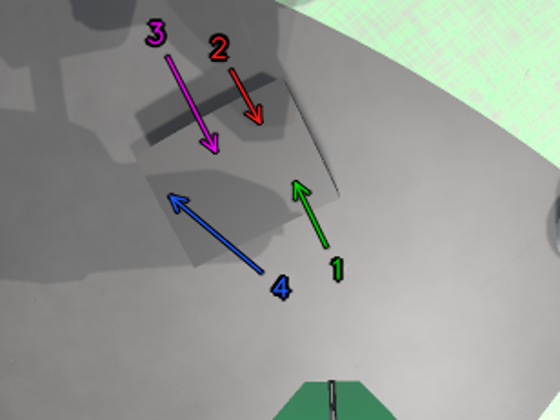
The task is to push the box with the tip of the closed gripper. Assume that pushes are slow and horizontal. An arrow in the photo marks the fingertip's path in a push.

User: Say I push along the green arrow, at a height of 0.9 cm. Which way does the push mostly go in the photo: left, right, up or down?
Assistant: up

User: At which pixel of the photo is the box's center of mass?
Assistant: [240, 171]

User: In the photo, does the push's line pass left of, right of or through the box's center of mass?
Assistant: Right of it

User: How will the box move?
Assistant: It slides, and turns counterclockwise by about 10° (seen from above).
